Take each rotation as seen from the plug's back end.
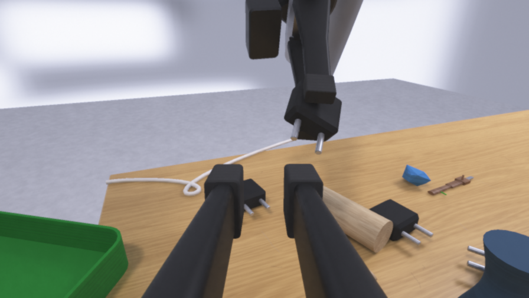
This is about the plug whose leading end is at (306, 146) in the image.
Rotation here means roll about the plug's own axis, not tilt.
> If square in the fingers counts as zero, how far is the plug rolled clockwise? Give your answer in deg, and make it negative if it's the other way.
-25

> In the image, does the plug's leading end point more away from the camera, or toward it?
toward
